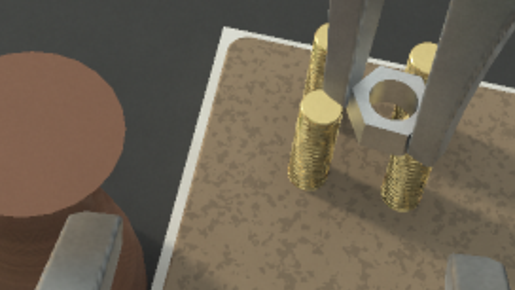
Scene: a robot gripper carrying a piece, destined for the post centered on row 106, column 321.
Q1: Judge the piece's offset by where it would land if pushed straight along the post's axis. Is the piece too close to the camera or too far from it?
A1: Too close

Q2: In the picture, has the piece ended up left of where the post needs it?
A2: No
